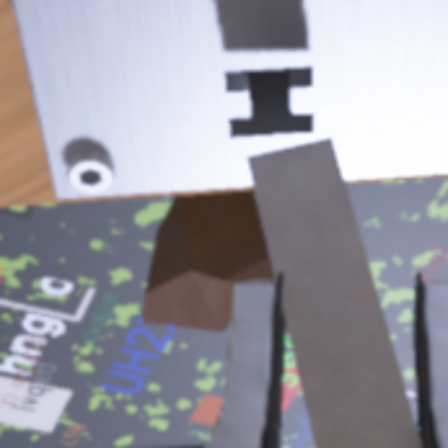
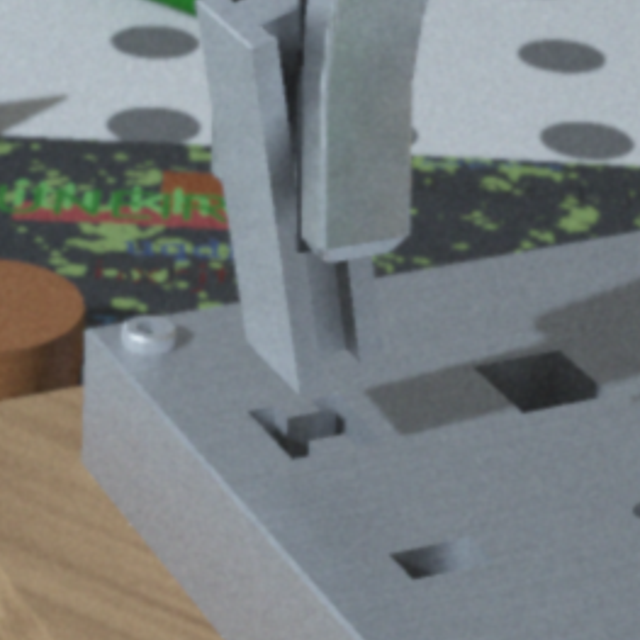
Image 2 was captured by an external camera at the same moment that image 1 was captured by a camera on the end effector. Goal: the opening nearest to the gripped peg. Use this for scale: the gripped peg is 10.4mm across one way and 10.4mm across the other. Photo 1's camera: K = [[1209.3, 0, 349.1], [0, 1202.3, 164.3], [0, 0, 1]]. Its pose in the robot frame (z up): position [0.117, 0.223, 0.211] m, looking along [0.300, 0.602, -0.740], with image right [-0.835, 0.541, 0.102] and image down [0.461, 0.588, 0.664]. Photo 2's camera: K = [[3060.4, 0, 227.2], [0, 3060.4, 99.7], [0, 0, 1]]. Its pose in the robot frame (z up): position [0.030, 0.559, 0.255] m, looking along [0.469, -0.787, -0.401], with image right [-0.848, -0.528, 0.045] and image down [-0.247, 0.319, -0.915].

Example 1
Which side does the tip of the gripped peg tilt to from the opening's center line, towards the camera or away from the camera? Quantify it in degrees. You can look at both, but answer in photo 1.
towards, 14 deg
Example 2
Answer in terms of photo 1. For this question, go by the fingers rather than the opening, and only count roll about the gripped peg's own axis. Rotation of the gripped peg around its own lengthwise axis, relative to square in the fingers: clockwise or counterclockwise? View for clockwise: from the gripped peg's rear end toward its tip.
counterclockwise
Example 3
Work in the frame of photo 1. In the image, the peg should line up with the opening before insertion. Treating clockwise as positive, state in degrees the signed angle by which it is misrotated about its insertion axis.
-6°
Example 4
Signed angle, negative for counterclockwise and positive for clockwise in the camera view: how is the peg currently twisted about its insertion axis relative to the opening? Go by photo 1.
-6°
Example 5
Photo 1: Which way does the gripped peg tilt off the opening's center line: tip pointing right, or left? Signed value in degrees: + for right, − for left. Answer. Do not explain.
-8
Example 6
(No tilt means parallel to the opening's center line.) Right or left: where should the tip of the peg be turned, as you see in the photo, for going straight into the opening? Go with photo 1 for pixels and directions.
right
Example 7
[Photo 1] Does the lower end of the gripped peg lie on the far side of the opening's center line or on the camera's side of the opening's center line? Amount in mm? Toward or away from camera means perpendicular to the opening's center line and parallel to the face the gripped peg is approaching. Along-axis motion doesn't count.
far side, 1.8 mm
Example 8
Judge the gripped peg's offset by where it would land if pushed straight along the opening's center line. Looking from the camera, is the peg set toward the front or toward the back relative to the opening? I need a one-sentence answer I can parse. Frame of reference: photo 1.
It is set toward the back.
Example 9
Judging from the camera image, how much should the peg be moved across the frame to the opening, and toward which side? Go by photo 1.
2.0 mm toward the left
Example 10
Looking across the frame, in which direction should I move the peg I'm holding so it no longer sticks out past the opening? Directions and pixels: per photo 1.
To the left.
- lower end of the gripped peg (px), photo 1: (293, 168)
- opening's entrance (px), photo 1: (270, 102)
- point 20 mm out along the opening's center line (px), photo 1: (279, 211)
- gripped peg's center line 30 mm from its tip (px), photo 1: (351, 391)
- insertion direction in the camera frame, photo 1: [-0.10, -0.66, 0.74]
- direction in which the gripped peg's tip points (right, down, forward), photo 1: [-0.24, -0.81, 0.54]
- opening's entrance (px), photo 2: (315, 426)
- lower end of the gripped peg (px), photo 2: (314, 348)
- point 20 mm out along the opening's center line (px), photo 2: (326, 260)
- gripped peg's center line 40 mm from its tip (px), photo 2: (274, 45)
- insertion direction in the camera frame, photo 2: [-0.04, 0.91, 0.40]
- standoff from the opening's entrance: 10.8 mm
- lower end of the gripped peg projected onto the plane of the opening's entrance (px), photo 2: (309, 438)
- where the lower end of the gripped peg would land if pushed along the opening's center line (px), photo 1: (287, 112)
